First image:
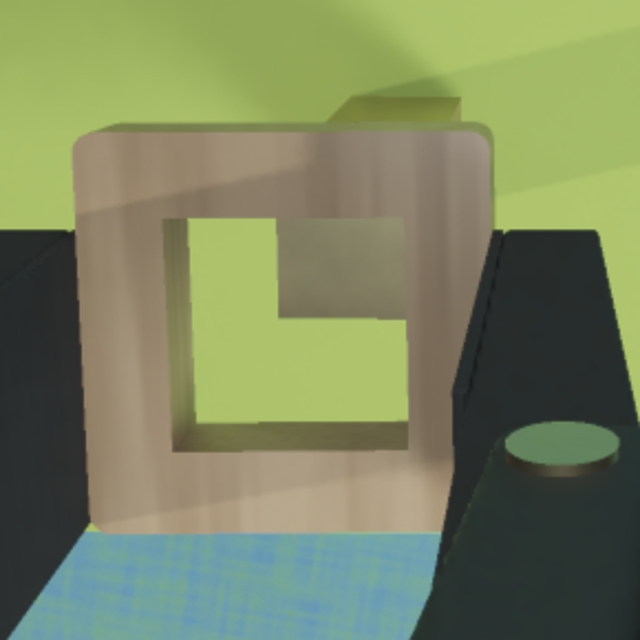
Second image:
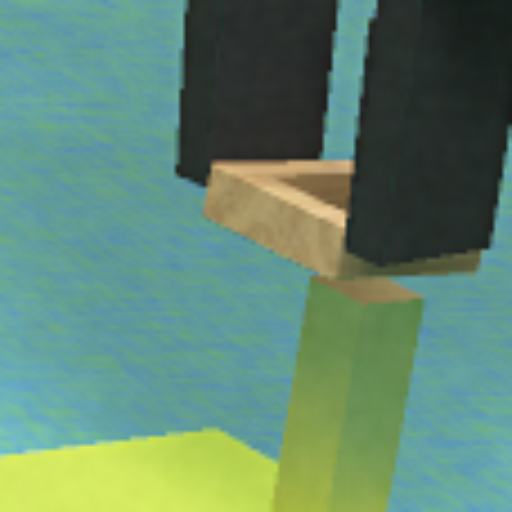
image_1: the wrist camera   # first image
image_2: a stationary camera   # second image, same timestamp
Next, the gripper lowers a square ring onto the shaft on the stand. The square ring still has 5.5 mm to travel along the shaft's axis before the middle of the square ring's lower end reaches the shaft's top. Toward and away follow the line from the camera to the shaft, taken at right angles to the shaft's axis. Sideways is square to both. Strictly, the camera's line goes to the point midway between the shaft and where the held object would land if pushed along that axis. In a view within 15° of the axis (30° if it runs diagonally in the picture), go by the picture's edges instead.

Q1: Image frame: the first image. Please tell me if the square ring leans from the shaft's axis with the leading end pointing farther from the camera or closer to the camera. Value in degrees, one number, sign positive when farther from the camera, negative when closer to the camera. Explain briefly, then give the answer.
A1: Leading end at (304, 313)
10 mm back along its center line: (280, 345)
If it were straight, that would be at (281, 351)
The difference has a component of 5.4 px closer to the camera
At about 14.61 px/mm, that's 5.4 / 14.61 = 0.4 mm
Its rear end leans asin(0.4 / 10) = 2° that way, so its leading end points farther from the camera
Answer: 2
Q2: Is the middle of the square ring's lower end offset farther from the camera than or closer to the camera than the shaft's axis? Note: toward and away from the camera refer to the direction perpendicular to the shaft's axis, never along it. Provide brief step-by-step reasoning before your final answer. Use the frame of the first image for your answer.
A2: The first image: leading end at (304, 313), shaft at (351, 246)
The second image: leading end at (340, 244), shaft at (367, 287)
Let g be the gap along the axis, d the offset away from the first image's camera, and s the offset to the right in the first image
s ≈ -0.6 mm
In the first image it looks 5.8 mm out along the axis: 0.24 g + 0.97 d + 0.01 s = 5.8
In the second image it looks 5.1 mm out along the axis: 0.96 g - 0.07 d - 0.29 s = 5.1
Solving: g = 5.5 mm, d = 4.6 mm
Answer: Farther
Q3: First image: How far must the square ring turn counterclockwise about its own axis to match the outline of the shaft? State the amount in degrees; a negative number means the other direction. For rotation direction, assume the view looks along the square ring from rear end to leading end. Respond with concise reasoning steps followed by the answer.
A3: Across its leading end, its midline runs from (110, 314) to (496, 312)
Matched to the shaft, that would run from (110, 311) to (496, 314)
So it's rolled about 1° counterclockwise
Answer: -1
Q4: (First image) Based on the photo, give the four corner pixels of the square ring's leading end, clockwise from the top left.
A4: (101, 122), (494, 121), (498, 496), (119, 499)
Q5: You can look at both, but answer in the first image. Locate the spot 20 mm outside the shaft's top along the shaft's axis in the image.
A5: (313, 314)
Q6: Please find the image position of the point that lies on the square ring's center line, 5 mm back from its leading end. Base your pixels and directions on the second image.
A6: (347, 209)
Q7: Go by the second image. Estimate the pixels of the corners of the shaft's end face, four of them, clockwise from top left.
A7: (310, 276), (372, 271), (425, 298), (363, 304)
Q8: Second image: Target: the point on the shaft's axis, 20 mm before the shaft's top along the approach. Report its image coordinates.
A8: (392, 147)
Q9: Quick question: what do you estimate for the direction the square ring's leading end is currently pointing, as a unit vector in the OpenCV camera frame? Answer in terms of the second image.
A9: [-0.21, 0.92, 0.33]
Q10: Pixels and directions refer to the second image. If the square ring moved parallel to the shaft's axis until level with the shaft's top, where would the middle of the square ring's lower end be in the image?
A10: (333, 282)
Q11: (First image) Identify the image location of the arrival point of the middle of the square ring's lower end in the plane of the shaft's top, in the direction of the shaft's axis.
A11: (315, 294)
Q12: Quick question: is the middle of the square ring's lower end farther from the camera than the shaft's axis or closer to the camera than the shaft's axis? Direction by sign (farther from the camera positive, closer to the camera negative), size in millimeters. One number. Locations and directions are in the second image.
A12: -0.5
